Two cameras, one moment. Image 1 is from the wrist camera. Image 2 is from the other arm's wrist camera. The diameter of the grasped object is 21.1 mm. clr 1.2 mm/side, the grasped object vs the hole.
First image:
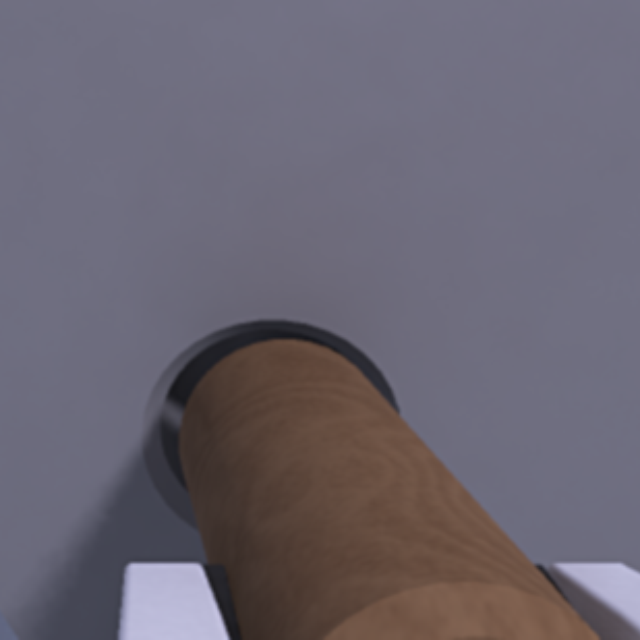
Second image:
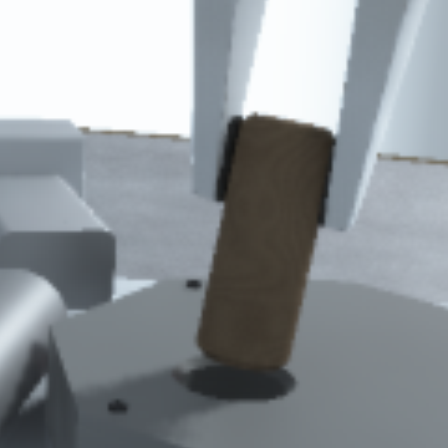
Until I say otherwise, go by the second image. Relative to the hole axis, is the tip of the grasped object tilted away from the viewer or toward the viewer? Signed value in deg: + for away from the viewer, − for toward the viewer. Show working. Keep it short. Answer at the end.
If it were straight, the grasped object would be seen about 69° from end-on
It's seen about 78° from end-on
Its tail end leans 78 - 69 = 9° away from the viewer, so its tip points toward the viewer
So: -9
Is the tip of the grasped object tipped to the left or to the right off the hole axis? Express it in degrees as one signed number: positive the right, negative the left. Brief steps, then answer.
Tip at (240, 360)
50 mm back along its center line: (288, 136)
If it were straight, that would be at (262, 137)
The difference has a component of 26.0 px to the right
At about 4.72 px/mm, that's 26.0 / 4.72 = 5.5 mm
Its tail end leans asin(5.5 / 50) = 6° that way, so its tip points to the left
So: -6
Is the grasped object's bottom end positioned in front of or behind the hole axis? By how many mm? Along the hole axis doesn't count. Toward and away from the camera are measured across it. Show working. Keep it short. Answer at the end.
The second image: tip at (240, 360), hole at (234, 377)
The first image: tip at (279, 434), hole at (270, 438)
Let g be the gap along the axis, d the offset away from the second image's camera, and s the offset to the right in the second image
s ≈ 1.0 mm
In the second image it looks 3.9 mm out along the axis: 0.93 g + 0.37 d = 3.9
In the first image it looks -0.3 mm out along the axis: 0.51 g - 0.86 d - 0.01 s = -0.3
Solving: g = 3.3 mm, d = 2.3 mm
So: 2.3 mm behind
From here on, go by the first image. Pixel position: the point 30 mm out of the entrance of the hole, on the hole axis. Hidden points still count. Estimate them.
(310, 634)
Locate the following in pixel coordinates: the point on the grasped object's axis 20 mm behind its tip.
(325, 518)
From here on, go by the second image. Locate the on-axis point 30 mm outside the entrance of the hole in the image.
(247, 246)
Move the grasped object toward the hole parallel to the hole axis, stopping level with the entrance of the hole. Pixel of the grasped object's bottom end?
(239, 373)
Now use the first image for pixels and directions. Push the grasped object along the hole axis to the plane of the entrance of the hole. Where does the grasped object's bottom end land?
(275, 418)
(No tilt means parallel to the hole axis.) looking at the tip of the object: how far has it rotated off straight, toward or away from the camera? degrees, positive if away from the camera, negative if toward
+9°
